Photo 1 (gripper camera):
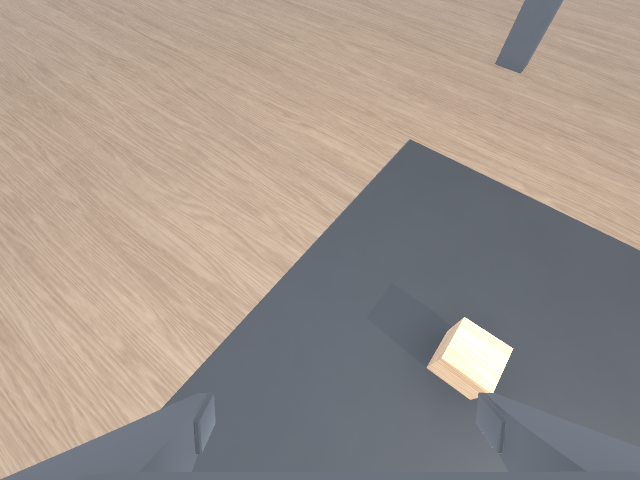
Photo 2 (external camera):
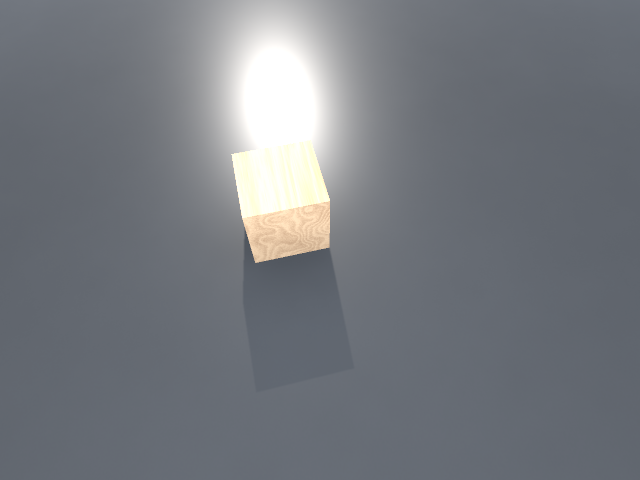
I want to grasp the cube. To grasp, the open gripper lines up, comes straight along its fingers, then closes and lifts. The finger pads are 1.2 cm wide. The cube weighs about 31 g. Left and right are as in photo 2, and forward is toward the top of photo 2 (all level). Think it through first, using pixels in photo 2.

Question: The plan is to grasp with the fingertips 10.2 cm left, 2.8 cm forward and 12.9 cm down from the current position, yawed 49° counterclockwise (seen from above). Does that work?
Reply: Open fingertips: [189, 235] and [383, 206]
Their height above the table: 0.9 cm
Way in: clear.
The fingers overlap it by 3.7 cm from their tips.
Width at the pads: 3.7 cm
Once gripped, the pads press on it head-on.
Weight: about 31 g
Center of mass: [282, 202]
The pads can hold that.
Answer: Yes.
